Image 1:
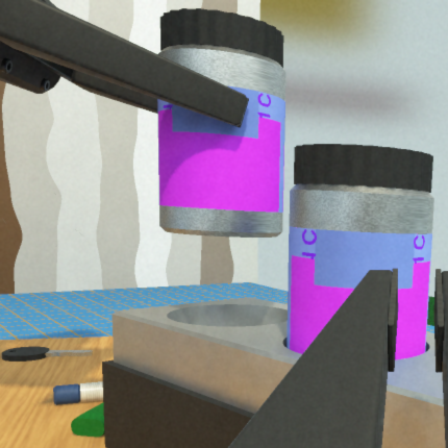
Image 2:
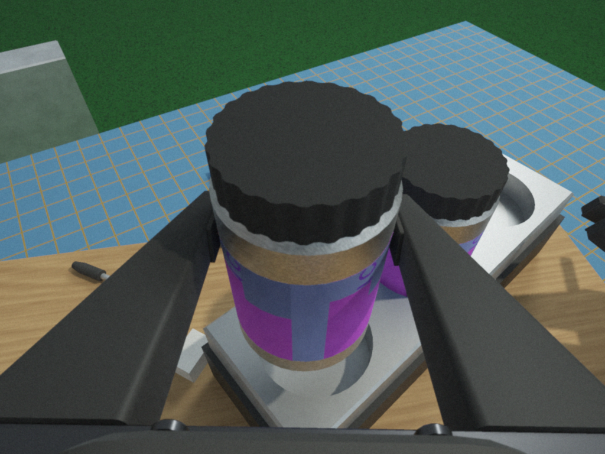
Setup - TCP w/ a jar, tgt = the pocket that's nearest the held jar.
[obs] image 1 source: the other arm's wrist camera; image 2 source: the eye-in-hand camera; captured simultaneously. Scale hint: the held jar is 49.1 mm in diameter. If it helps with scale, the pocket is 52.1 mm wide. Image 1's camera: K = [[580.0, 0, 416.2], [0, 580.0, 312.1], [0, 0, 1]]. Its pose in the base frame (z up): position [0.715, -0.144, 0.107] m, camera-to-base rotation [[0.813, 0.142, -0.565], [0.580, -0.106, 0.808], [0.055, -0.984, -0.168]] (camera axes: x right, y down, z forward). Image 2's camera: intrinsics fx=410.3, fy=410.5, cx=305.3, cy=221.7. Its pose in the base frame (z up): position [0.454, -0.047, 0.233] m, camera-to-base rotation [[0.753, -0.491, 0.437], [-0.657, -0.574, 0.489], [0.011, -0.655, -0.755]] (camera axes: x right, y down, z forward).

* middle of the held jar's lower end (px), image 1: (223, 233)
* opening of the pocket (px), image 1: (233, 314)
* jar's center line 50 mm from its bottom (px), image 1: (223, 110)
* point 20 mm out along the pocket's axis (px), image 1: (233, 267)
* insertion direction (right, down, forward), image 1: [-0.06, 0.98, 0.17]
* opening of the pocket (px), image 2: (314, 337)
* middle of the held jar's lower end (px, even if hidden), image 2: (303, 309)
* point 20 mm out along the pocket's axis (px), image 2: (316, 316)
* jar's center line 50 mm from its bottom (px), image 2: (305, 222)
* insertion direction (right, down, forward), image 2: [-0.01, 0.66, 0.76]
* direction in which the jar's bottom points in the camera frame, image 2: [-0.01, 0.66, 0.75]
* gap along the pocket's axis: 34 mm
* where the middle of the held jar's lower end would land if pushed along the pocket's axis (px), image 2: (303, 347)
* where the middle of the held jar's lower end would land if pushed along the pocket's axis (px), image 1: (223, 312)

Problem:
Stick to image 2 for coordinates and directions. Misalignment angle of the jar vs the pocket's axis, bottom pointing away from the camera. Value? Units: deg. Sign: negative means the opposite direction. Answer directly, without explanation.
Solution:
-0.3

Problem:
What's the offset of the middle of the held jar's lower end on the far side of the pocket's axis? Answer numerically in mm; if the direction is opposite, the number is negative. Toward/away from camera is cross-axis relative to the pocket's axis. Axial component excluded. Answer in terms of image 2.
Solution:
-5

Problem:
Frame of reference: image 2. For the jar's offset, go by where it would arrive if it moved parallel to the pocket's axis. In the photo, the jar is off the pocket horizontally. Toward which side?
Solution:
The left side

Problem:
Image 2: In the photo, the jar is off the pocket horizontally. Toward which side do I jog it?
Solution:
The right side
